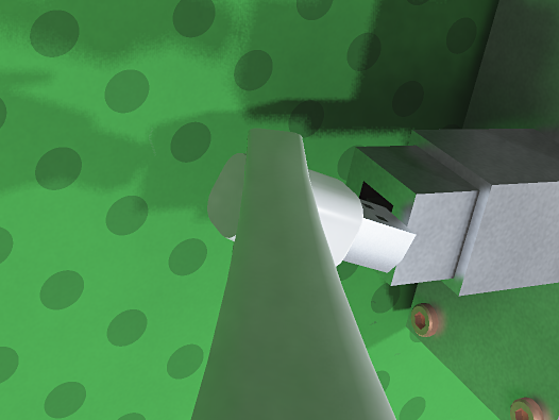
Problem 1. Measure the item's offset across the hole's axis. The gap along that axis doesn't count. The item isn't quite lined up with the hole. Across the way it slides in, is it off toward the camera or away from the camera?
toward
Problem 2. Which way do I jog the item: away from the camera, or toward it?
away
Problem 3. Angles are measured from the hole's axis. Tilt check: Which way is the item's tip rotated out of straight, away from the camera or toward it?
The tip is rotated 9° away from the camera.
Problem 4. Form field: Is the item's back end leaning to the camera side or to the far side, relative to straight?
The back end leans 9° to the camera side.
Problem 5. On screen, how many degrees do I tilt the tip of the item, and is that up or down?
15°, up
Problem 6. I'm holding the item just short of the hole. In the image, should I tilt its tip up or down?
Up
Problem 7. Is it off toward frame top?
No
